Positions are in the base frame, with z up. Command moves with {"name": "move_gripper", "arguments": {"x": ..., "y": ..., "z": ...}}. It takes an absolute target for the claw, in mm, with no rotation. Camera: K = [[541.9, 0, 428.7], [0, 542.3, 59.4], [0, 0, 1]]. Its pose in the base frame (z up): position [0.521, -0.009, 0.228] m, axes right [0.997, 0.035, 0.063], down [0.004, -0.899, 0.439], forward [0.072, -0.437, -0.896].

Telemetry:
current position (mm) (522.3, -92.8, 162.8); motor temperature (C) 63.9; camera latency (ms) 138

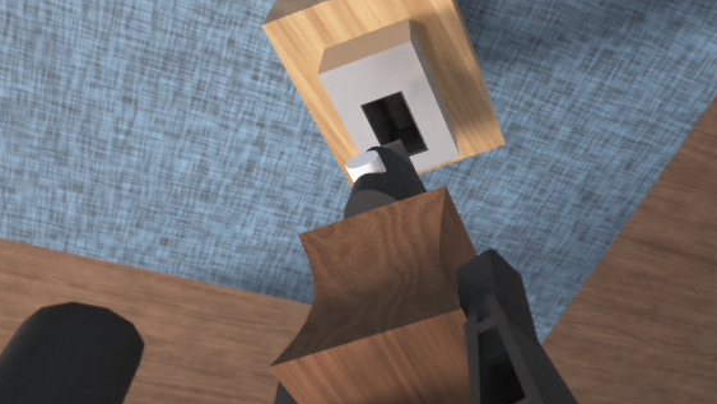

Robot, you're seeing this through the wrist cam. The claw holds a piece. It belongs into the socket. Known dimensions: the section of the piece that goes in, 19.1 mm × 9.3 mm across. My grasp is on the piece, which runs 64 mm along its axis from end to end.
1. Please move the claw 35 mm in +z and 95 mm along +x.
{"name": "move_gripper", "arguments": {"x": 617.3, "y": -92.8, "z": 197.8}}

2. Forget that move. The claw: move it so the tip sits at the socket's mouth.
{"name": "move_gripper", "arguments": {"x": 521.5, "y": -98.5, "z": 140.2}}
